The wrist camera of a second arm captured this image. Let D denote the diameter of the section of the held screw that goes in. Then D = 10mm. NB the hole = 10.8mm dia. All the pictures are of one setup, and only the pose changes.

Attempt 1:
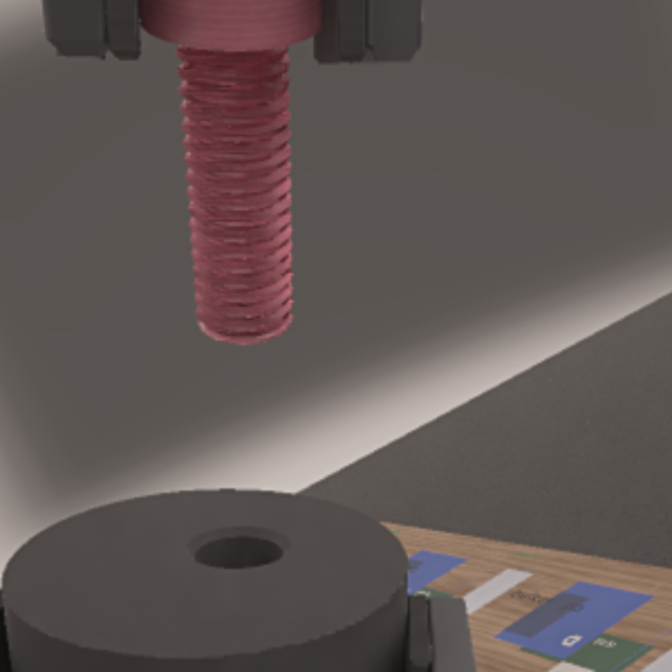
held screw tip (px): [244, 320]
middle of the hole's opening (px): [238, 546]

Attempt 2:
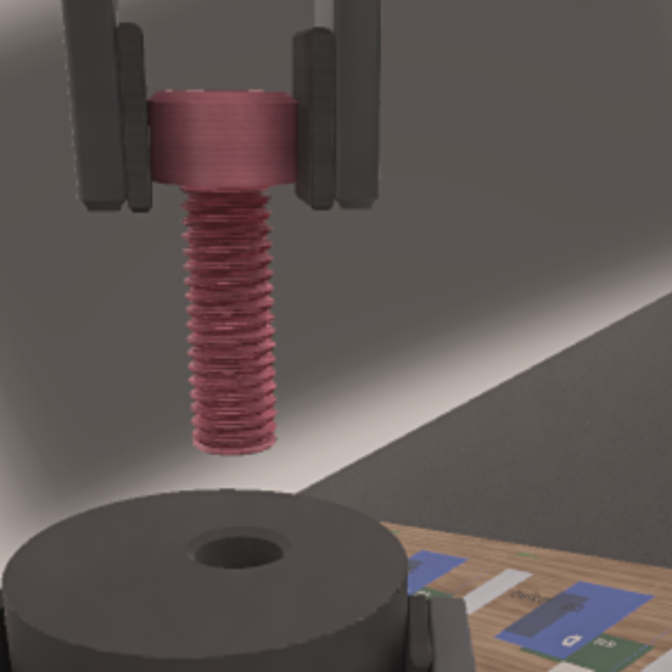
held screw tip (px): [235, 443]
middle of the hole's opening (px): [238, 546]

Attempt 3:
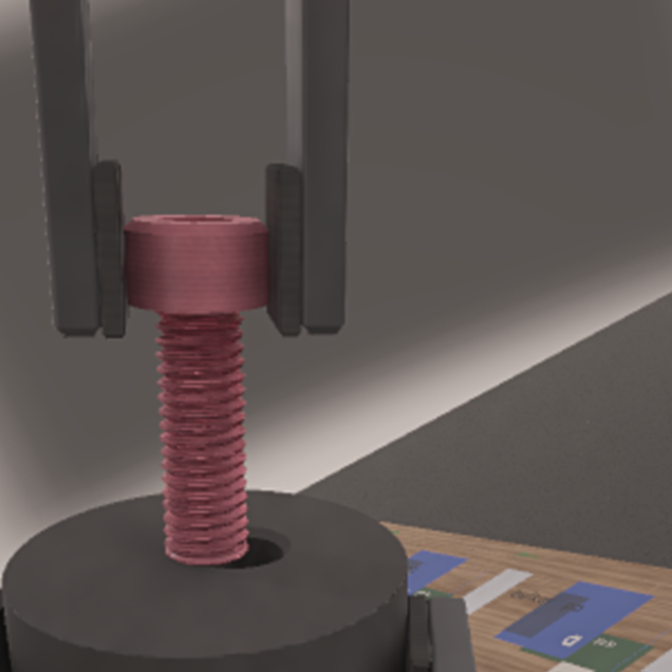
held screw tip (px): [206, 551]
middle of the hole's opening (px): [238, 546]

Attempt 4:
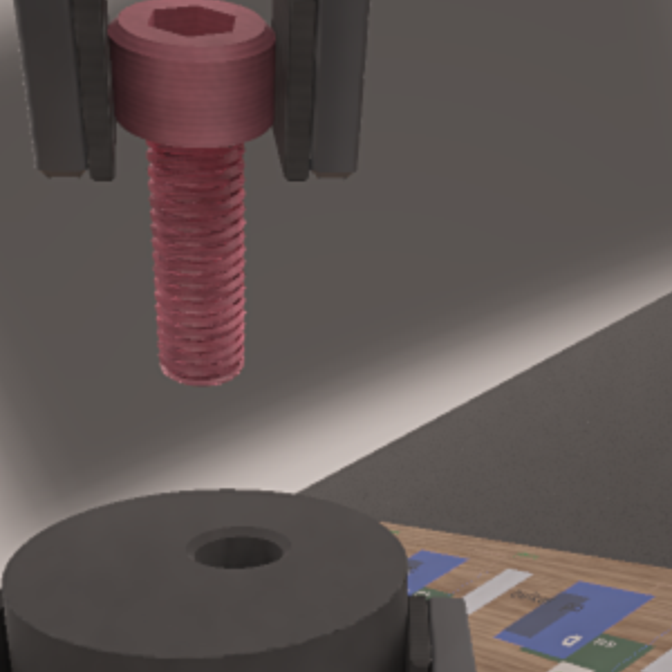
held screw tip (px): [202, 363]
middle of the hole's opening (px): [238, 546]

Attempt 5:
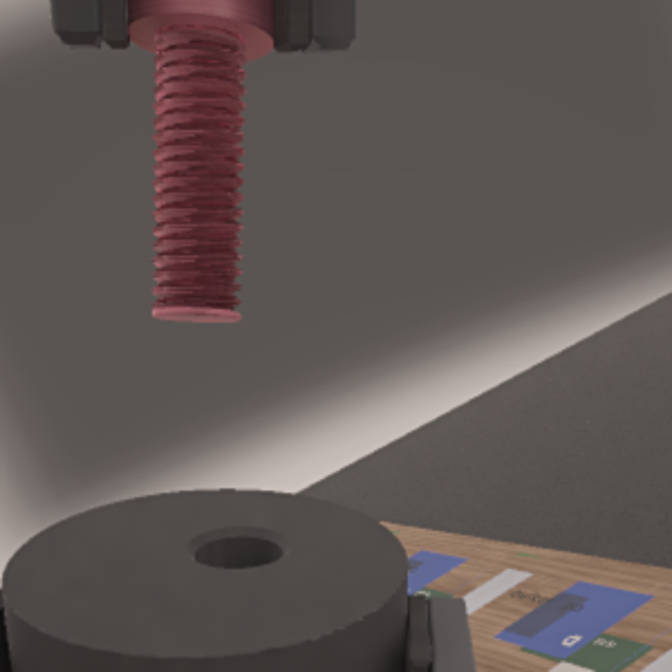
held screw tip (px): [196, 318]
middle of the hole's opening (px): [238, 546]

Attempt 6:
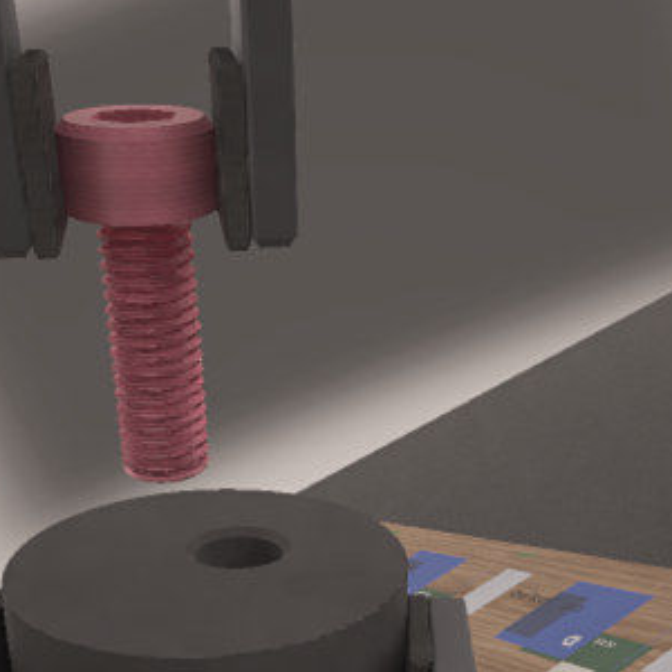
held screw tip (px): [166, 465]
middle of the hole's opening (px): [238, 546]

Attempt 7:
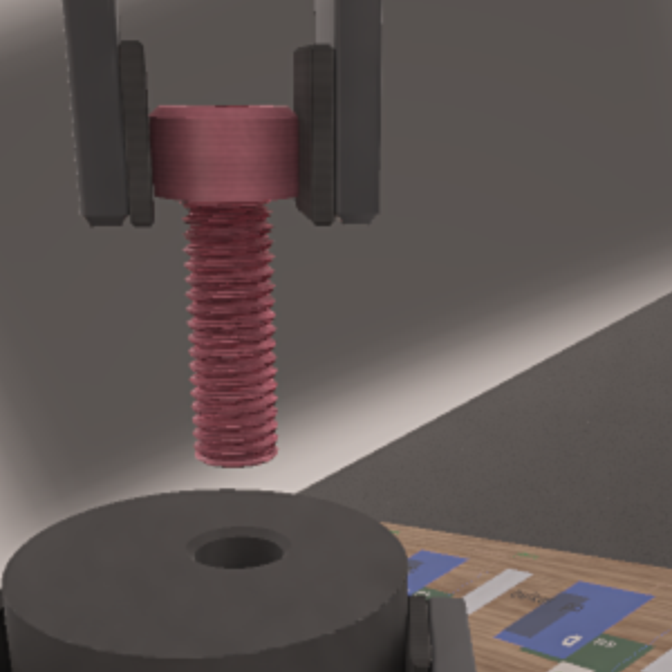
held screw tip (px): [236, 455]
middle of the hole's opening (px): [238, 546]

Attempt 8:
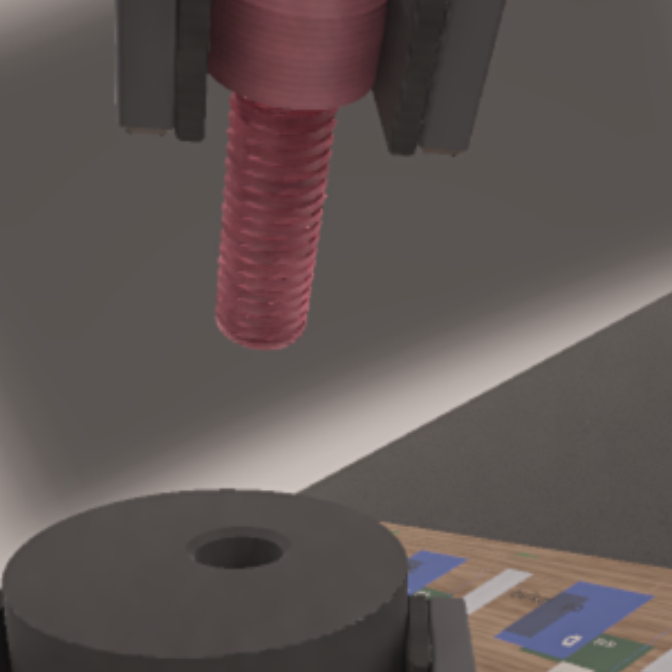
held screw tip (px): [260, 322]
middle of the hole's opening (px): [238, 546]
